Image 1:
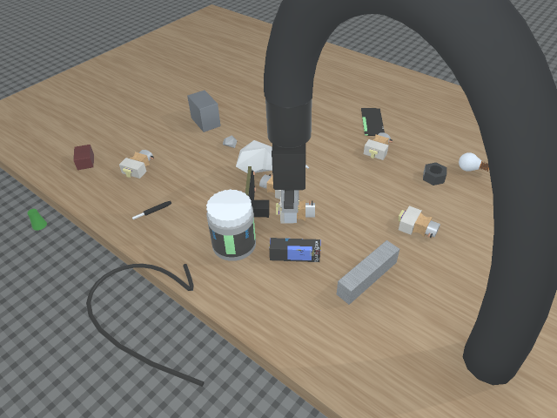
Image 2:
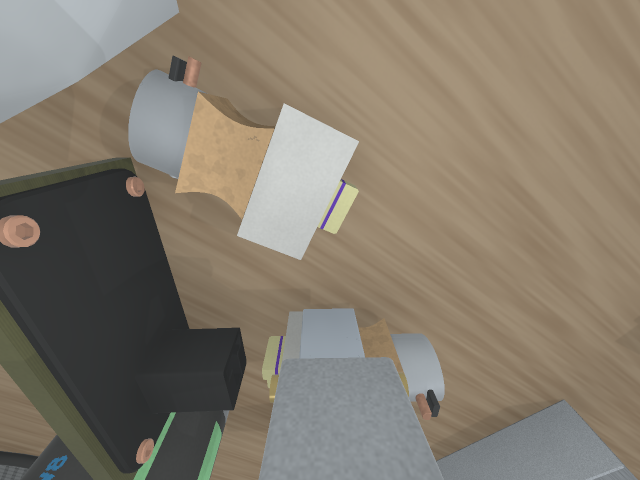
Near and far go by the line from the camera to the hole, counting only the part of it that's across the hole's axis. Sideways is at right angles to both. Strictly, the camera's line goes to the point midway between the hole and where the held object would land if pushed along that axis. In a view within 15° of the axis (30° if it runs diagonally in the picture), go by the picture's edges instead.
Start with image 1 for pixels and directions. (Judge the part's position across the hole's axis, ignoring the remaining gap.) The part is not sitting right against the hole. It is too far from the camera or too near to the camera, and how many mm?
Too near to the camera, by 1 mm.
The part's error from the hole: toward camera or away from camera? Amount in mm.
Toward camera, 1 mm.
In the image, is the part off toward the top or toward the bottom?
Bottom
